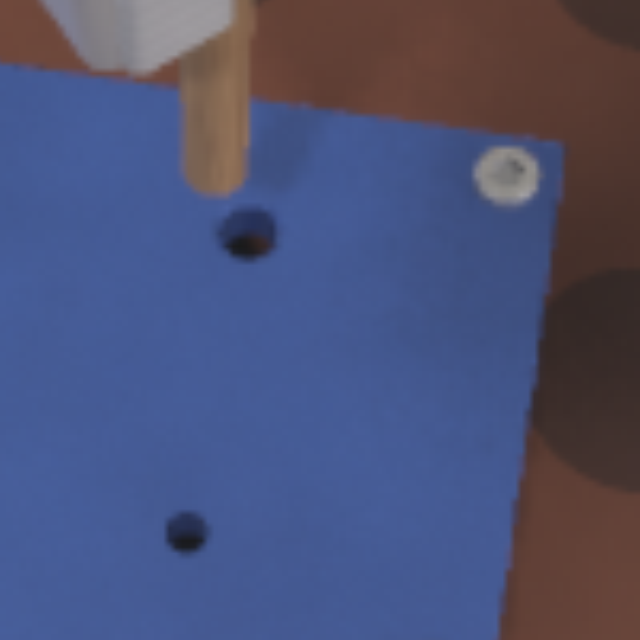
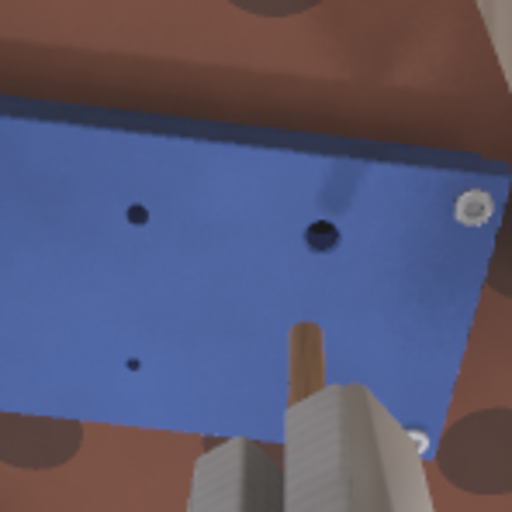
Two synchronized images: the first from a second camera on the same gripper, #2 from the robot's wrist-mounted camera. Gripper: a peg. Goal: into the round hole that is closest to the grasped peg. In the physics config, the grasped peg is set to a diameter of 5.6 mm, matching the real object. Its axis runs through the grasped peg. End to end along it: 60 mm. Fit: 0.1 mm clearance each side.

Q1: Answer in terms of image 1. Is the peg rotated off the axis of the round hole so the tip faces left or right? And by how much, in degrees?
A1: left, 2°
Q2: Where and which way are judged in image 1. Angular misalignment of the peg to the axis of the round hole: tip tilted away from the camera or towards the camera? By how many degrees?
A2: towards, 1°
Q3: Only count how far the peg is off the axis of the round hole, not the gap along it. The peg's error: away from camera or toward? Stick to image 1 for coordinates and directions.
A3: Toward the camera.
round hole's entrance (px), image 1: [248, 229]
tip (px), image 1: [215, 168]
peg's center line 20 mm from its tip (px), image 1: [214, 35]
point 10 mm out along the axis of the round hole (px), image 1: [246, 180]
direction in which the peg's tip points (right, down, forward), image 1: [0.01, 0.37, 0.93]
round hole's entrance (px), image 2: [321, 237]
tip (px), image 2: [306, 335]
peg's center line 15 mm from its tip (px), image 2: [306, 390]
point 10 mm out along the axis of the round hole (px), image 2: [321, 265]
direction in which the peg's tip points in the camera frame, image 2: [0.02, -0.60, 0.80]
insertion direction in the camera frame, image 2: [0.05, -0.62, 0.78]
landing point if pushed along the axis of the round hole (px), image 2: [308, 265]
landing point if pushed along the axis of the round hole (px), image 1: [222, 280]
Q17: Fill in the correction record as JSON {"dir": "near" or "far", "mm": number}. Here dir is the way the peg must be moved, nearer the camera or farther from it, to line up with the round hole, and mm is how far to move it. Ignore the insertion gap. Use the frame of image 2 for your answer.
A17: {"dir": "near", "mm": 6}
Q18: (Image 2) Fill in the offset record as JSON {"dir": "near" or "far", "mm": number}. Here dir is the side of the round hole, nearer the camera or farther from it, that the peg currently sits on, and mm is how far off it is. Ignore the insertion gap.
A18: {"dir": "far", "mm": 6}
